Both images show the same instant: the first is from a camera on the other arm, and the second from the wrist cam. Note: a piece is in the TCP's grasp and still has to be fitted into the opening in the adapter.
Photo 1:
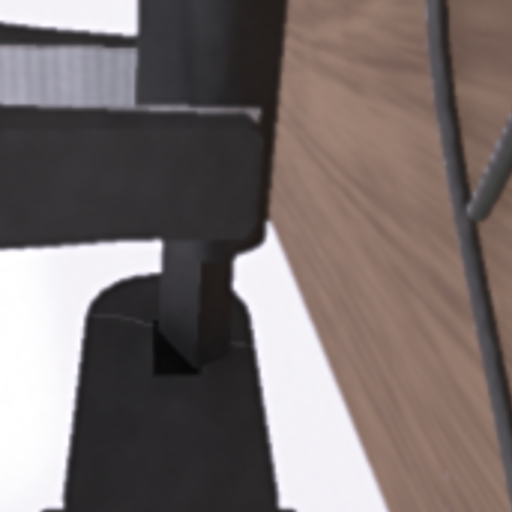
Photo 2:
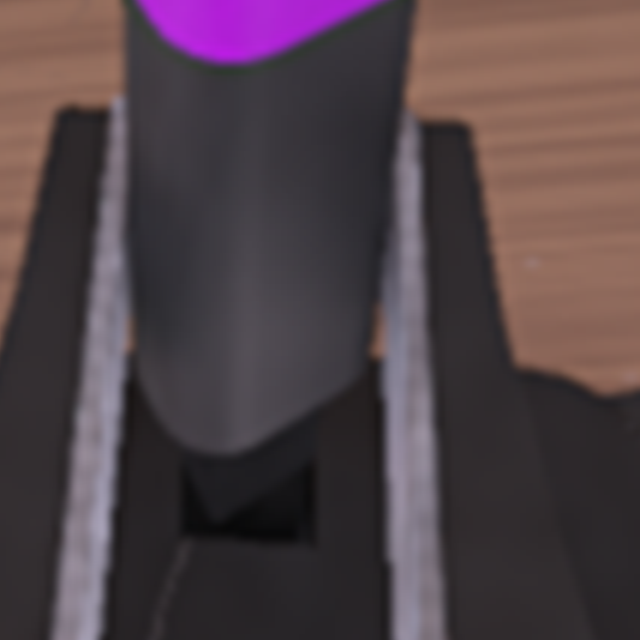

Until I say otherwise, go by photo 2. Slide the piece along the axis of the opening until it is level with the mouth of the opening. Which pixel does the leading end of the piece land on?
[247, 463]

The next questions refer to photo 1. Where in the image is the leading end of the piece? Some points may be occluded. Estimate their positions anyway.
[193, 343]

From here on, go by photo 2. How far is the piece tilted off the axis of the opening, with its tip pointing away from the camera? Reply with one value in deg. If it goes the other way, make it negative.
-1

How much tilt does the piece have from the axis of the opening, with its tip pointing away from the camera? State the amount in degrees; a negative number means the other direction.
-1

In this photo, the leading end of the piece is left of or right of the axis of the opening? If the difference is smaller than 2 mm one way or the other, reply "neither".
neither

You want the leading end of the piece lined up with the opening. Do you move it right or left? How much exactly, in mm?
0.2 mm right

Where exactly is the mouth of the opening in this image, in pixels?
[248, 492]

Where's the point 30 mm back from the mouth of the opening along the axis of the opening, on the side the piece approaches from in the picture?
[303, 82]

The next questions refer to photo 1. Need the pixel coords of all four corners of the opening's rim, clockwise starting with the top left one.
[153, 321], [200, 321], [204, 374], [153, 374]

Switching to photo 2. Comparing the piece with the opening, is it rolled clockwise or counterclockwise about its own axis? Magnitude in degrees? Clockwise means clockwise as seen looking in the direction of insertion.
32 degrees counterclockwise

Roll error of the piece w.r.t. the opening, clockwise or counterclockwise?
counterclockwise

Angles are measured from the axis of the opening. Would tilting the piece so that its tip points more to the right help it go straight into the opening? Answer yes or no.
no

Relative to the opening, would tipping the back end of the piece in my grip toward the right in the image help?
Yes

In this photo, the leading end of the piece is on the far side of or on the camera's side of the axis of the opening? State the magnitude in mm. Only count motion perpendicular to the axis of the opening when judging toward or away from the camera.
1.1 mm to the far side

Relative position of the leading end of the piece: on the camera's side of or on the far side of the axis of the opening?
far side

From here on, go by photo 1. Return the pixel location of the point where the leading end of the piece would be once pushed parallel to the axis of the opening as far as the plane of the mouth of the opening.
[192, 346]

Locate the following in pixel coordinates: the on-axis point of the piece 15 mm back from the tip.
[201, 168]

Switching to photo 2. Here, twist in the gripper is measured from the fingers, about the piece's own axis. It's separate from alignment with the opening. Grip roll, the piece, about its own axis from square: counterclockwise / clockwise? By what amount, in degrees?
32 degrees counterclockwise

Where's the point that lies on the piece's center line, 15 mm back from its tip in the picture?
[257, 270]

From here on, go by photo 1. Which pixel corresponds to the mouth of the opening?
[177, 346]

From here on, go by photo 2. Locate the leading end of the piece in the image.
[248, 460]

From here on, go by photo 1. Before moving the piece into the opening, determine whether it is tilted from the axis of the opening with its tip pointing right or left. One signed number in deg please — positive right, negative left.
-1
